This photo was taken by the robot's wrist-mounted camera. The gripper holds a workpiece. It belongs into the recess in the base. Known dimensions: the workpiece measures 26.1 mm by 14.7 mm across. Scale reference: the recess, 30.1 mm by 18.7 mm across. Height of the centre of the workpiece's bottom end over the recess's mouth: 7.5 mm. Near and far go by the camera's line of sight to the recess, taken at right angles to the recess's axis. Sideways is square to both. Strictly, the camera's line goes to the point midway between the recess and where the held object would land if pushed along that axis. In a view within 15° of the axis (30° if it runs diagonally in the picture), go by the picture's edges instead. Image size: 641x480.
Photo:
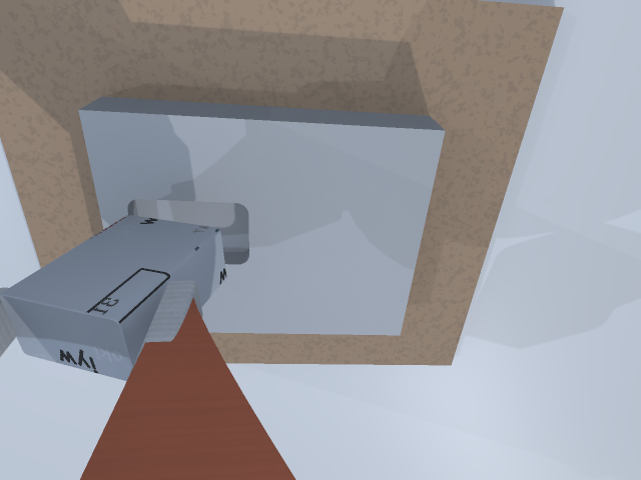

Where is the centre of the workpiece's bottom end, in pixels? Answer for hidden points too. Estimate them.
[176, 247]

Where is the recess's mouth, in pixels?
[190, 233]

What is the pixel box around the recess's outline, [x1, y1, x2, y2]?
[125, 198, 249, 264]

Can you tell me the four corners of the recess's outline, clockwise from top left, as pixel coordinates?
[125, 198], [248, 203], [249, 264], [136, 261]

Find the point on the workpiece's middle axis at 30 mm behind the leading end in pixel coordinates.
[84, 324]

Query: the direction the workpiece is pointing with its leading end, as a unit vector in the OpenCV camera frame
[0.29, -0.46, 0.84]

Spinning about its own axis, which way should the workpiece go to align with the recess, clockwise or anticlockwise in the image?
It should go clockwise.

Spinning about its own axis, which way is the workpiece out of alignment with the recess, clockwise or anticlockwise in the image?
It's out anticlockwise.

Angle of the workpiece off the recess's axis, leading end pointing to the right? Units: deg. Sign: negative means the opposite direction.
18

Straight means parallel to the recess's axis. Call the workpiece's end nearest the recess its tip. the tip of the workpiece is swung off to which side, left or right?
right

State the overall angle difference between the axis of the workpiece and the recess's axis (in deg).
20 deg
